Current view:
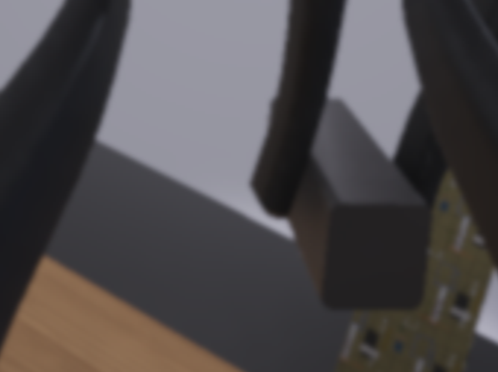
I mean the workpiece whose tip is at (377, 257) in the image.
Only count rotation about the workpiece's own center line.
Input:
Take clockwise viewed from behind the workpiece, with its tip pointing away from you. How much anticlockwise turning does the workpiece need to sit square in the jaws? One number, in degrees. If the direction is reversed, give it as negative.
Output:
14
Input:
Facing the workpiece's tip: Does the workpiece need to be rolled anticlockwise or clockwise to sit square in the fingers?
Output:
clockwise
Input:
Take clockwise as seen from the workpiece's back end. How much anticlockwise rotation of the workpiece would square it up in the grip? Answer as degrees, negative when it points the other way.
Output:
14
